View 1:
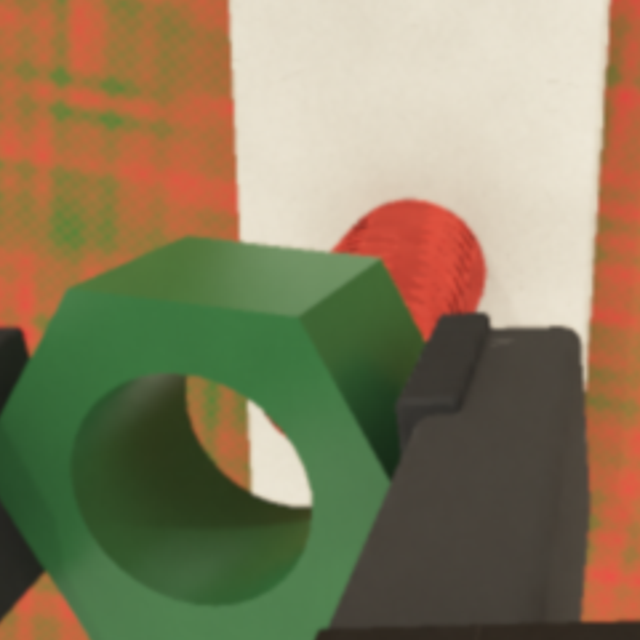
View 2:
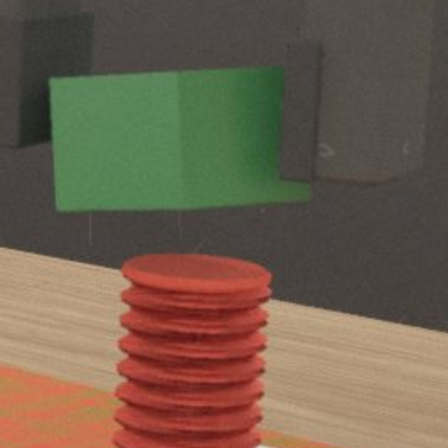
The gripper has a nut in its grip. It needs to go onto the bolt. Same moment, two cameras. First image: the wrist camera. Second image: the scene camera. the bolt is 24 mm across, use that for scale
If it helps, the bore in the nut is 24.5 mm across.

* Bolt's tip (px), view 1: (342, 380)
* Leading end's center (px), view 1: (287, 408)
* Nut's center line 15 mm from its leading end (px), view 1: (219, 467)
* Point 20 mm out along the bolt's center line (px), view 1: (291, 461)
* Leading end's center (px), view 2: (182, 202)
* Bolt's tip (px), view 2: (196, 266)
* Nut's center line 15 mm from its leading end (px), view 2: (177, 106)
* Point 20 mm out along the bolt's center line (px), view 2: (204, 140)
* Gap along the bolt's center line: 9.7 mm
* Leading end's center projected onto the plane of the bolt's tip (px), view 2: (178, 262)
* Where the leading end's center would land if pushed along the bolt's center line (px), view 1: (312, 373)

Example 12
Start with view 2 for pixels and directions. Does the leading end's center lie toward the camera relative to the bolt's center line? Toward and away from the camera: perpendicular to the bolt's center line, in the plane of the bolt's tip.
No

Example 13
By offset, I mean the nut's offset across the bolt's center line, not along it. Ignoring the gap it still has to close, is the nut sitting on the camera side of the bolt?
No

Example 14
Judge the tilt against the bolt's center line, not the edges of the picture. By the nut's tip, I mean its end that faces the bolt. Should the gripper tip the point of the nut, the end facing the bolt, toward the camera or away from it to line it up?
Away from it

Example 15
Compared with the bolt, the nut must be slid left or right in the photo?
Right

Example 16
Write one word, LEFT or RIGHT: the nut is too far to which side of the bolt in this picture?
LEFT

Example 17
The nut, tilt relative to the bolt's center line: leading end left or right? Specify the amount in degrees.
Right, 6.2°
